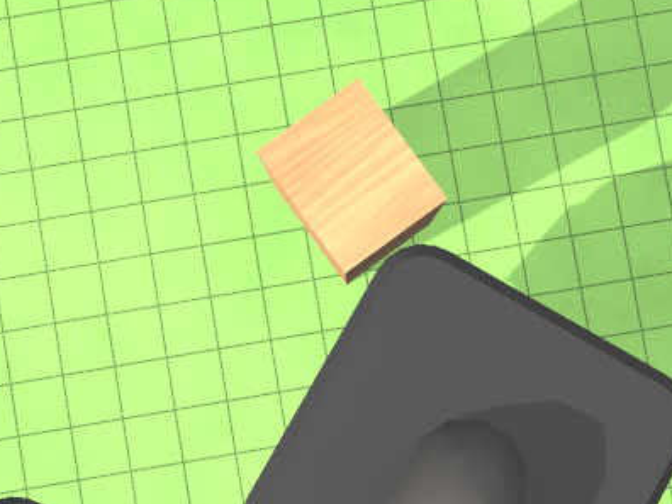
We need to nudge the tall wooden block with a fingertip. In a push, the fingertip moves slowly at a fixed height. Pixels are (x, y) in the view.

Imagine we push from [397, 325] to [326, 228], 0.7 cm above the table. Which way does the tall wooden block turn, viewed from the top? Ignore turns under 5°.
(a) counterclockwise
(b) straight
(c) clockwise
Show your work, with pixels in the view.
In the view, it goes mostly up.
The center of mass is at [351, 191]. Projected to the push's height, it's at [351, 202].
The push's line passes left of the center of mass.
Pushing up, left of the center of mass, turns it clockwise.
Answer: c
